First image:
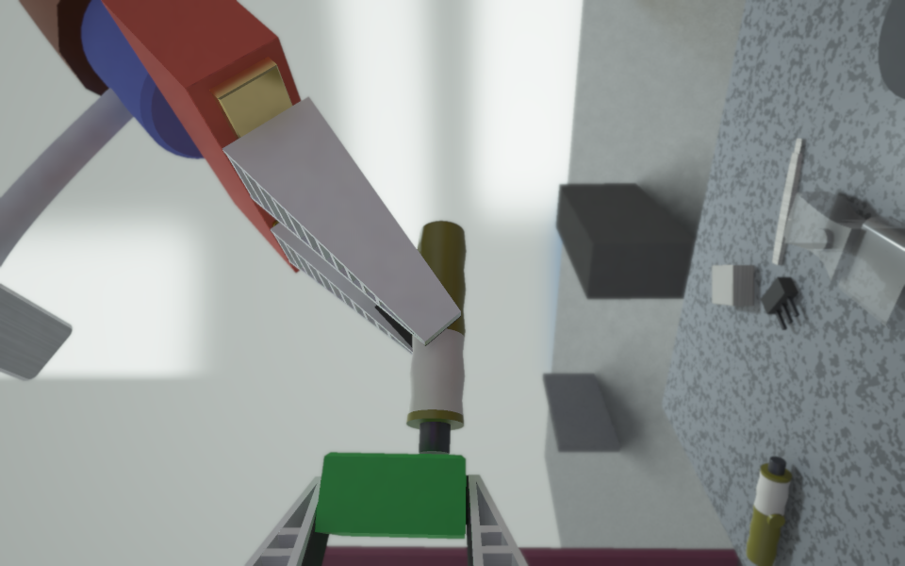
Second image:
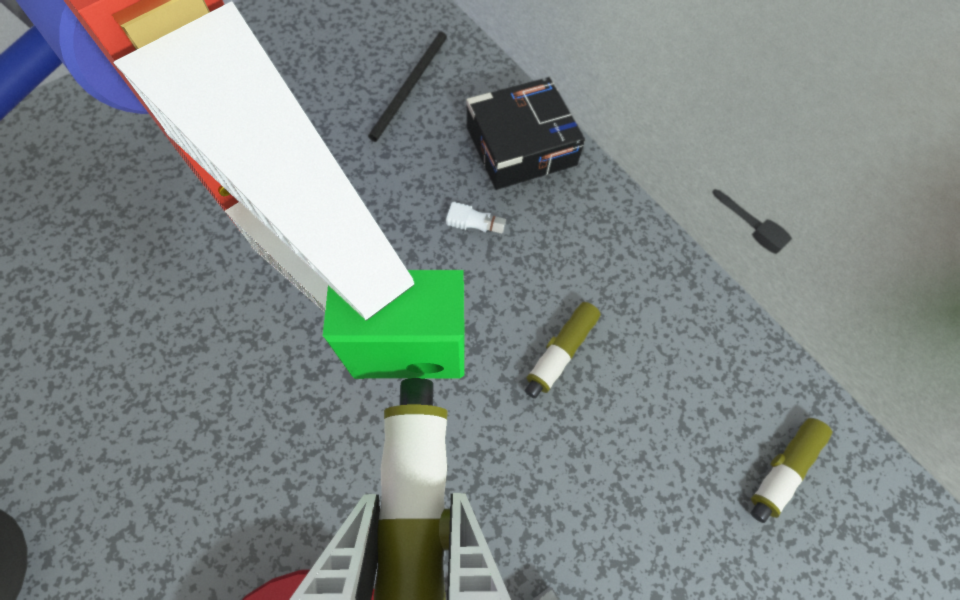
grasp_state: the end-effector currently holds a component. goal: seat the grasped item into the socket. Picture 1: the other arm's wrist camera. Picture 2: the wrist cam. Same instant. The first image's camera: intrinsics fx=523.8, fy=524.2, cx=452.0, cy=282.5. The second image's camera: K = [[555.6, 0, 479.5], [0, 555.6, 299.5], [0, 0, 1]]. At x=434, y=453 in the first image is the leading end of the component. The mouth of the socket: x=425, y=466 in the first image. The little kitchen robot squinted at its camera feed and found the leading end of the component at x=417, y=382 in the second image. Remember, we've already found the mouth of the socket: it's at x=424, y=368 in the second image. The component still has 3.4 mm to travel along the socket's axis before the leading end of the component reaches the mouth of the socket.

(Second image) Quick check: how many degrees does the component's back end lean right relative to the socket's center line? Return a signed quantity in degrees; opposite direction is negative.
0.0
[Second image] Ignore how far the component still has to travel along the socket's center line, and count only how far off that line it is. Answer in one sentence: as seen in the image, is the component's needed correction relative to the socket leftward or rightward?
Its needed correction is rightward.
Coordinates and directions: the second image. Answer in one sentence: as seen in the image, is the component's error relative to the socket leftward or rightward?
Its error is leftward.
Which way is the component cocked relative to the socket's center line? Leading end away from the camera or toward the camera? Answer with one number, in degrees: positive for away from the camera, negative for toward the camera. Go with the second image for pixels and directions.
0.0
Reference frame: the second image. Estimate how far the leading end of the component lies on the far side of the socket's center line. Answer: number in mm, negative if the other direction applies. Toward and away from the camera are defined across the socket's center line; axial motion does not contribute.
3.0
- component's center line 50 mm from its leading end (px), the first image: x=439, y=304
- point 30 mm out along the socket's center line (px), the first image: x=429, y=371
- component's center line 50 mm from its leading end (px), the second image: x=410, y=571
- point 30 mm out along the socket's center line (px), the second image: x=421, y=475
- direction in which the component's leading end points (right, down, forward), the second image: [-0.01, -0.92, 0.39]
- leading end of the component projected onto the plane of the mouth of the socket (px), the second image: x=417, y=371
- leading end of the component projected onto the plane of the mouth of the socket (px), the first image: x=433, y=465
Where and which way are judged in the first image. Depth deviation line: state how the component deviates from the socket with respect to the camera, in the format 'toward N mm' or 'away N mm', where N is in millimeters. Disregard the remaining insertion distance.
toward 2.6 mm
